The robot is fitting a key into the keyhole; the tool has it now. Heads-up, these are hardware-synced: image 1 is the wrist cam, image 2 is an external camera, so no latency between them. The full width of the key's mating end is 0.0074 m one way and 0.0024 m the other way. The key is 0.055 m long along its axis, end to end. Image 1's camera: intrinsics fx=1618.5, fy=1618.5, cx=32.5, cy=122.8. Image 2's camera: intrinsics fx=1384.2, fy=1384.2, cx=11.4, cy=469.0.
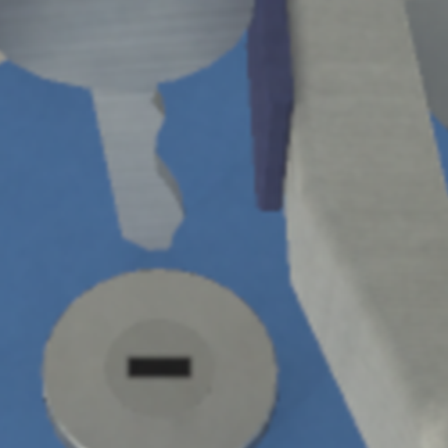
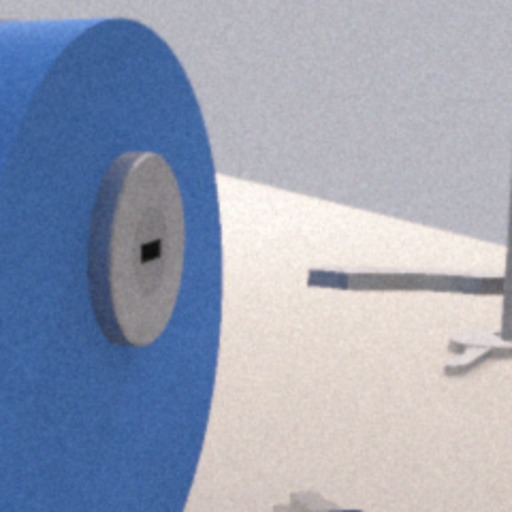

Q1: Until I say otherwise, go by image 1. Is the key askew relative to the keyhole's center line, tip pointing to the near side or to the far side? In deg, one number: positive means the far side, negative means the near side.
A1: -0.2
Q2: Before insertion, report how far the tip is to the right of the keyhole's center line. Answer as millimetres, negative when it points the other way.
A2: 0
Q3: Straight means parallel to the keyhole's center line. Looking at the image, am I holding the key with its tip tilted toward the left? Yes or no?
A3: No
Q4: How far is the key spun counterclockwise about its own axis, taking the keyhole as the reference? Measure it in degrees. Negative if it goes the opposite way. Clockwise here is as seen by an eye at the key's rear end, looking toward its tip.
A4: 0.0
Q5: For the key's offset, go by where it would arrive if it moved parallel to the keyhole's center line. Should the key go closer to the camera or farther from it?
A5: Closer
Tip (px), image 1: x=158, y=240
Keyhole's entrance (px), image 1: x=159, y=367
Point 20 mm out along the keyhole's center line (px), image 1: x=159, y=280
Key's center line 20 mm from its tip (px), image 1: x=139, y=131
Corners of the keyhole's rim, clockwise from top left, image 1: x=127, y=356, x=191, y=356, x=192, y=378, x=127, y=378
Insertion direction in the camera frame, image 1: [0.06, 0.60, 0.80]
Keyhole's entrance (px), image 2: x=150, y=251
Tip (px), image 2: x=309, y=276
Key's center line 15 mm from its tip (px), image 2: x=418, y=280
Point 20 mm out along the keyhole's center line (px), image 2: x=280, y=256
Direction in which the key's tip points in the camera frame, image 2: [-0.93, -0.09, 0.37]
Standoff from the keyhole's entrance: 24 mm
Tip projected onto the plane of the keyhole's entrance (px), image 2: x=150, y=268
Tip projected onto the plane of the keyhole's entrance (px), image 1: x=158, y=348
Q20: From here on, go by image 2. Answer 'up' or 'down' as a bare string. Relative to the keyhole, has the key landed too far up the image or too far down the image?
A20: down
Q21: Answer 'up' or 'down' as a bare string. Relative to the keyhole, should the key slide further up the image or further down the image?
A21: up
